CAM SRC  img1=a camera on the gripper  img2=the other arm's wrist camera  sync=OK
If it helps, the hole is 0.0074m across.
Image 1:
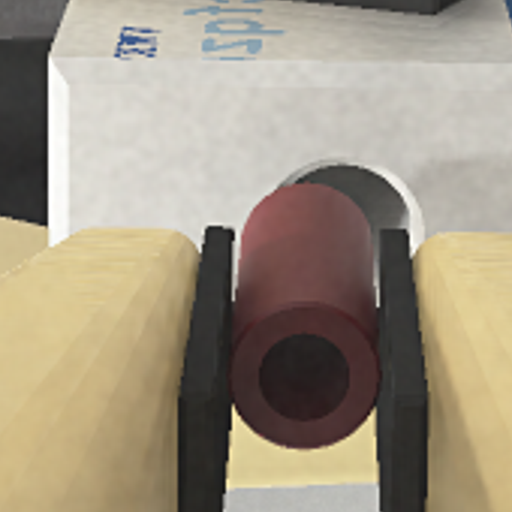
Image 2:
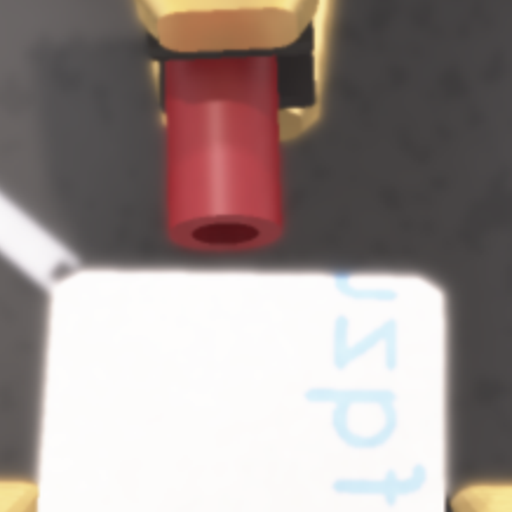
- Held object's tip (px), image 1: x=306, y=247
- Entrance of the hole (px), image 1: x=341, y=236
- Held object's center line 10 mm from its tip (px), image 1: x=305, y=316
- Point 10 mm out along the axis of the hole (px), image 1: x=344, y=313
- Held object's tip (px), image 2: x=225, y=233
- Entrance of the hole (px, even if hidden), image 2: x=255, y=351
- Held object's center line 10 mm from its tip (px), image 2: x=220, y=70
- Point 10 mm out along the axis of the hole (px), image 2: x=260, y=183
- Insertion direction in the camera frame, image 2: [-0.03, 0.93, -0.36]
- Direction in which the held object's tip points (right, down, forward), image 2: [0.03, 0.93, -0.36]
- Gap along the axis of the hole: 6.3 mm
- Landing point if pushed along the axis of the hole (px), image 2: x=221, y=342
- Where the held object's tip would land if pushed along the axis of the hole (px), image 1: x=306, y=202

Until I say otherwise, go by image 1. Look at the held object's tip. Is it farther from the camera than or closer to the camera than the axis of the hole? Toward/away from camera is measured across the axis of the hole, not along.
Closer

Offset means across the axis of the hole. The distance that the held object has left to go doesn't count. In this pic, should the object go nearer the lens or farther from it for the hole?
Farther

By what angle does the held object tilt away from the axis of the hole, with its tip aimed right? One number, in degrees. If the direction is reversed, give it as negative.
0

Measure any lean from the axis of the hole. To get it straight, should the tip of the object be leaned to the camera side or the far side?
Lean it 4° to the camera side.

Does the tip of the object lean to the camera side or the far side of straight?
It leans to the far side, by 4°.
